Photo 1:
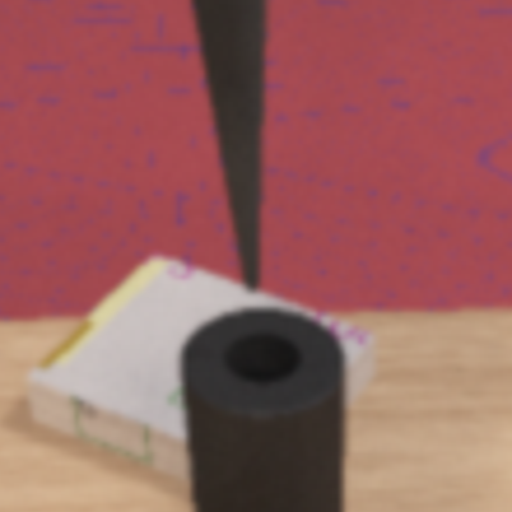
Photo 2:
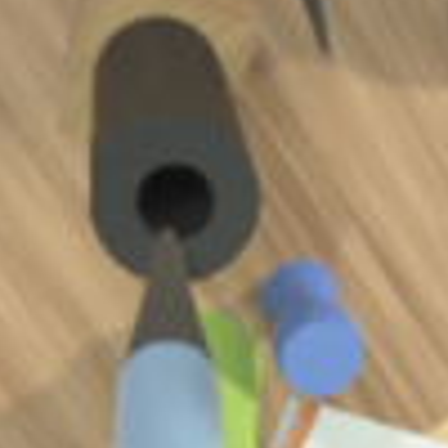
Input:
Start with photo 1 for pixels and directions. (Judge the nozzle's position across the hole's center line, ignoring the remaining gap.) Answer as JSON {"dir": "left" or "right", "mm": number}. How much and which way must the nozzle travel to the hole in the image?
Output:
{"dir": "right", "mm": 1.2}
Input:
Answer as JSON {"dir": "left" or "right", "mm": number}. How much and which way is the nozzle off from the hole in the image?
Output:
{"dir": "left", "mm": 1.2}
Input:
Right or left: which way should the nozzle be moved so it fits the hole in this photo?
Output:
right
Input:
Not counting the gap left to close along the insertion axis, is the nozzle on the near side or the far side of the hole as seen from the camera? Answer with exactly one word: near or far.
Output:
far
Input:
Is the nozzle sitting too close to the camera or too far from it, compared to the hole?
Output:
Too far
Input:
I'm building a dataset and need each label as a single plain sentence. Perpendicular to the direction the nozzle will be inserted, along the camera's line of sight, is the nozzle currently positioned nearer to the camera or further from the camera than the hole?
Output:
It is positioned further from the camera.
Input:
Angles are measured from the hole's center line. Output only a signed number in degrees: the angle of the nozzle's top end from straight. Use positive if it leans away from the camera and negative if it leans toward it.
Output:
2.5
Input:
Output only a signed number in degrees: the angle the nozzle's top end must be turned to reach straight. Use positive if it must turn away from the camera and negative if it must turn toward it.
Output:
-2.5
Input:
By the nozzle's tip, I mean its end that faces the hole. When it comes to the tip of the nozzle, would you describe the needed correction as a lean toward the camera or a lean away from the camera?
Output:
Away
